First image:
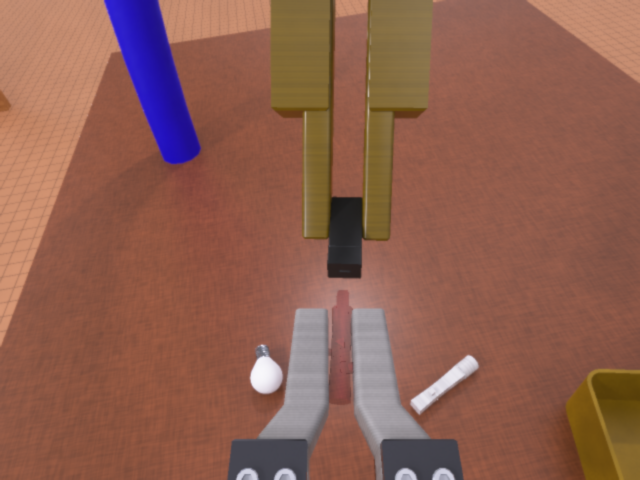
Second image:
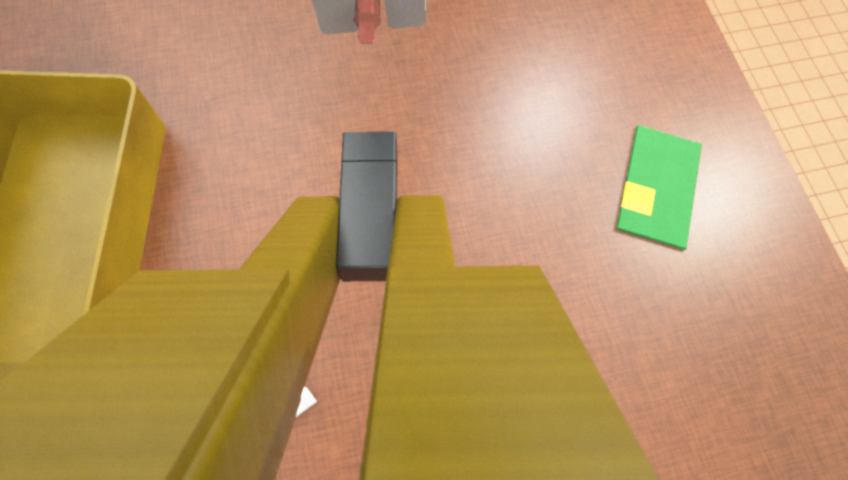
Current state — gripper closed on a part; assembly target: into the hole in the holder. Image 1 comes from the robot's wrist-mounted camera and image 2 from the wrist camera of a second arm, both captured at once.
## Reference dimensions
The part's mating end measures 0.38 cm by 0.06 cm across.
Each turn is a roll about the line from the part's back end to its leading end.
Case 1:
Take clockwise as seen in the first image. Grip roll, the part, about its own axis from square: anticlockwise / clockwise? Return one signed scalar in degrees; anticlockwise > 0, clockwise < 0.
2.2
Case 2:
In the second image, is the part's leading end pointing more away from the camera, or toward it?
Toward
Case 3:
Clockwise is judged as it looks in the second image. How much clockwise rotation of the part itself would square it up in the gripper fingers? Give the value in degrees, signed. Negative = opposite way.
-2.2
